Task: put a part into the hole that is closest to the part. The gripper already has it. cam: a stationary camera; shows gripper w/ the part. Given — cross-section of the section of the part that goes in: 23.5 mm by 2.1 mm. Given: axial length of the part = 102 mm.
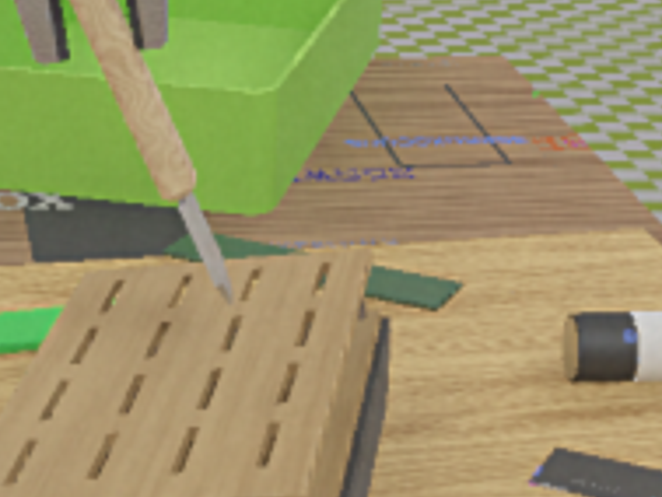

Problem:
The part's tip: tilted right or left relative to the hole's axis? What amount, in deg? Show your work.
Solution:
Tip at [231, 298]
50 mm back along its center line: [150, 124]
If it were straight, that would be at [202, 111]
The difference has a component of 53.4 px left
At about 4.04 px/mm, that's 53.4 / 4.04 = 13.2 mm
Its back end leans asin(13.2 / 50) = 15° that way, so its tip points right
=> right, 15°
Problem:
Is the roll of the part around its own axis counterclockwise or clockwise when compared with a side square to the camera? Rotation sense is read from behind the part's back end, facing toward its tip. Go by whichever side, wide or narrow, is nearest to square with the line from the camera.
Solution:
clockwise
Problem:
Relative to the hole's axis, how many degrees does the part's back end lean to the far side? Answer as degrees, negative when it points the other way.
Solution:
3
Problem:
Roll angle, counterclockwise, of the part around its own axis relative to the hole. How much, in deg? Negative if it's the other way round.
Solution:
10
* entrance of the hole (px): [231, 333]
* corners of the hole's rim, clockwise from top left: [233, 316], [244, 315], [229, 351], [218, 352]
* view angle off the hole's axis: 69°
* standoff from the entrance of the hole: 10.1 mm
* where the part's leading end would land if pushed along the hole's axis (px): [237, 334]
